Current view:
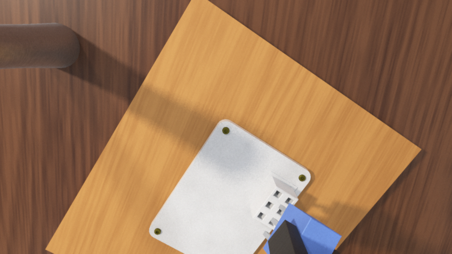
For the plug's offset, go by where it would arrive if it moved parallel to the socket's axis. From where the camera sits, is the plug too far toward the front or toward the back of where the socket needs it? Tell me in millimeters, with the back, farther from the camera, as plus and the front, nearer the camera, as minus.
+1.1 mm
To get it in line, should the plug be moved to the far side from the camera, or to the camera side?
To the camera side, 1.1 mm.
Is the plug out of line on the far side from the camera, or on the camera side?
On the far side from the camera, 1.1 mm.
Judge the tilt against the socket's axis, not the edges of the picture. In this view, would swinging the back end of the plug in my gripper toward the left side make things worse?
No
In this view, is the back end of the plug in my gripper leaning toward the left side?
No
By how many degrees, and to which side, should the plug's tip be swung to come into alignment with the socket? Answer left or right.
14.2 degrees, right
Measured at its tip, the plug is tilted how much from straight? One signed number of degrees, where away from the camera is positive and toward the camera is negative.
+8.6°
